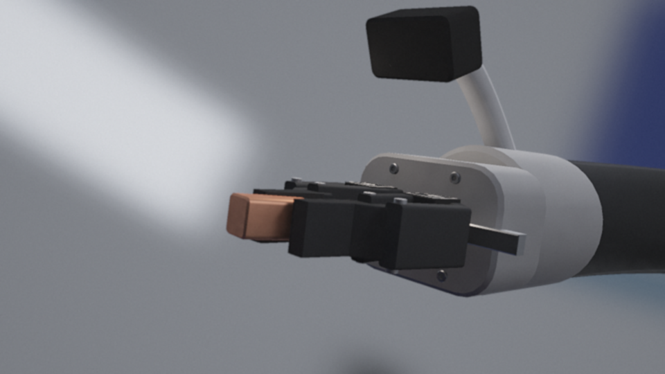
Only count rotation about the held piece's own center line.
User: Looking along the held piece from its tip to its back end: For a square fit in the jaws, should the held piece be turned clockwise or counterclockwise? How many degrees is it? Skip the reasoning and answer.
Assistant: 0°
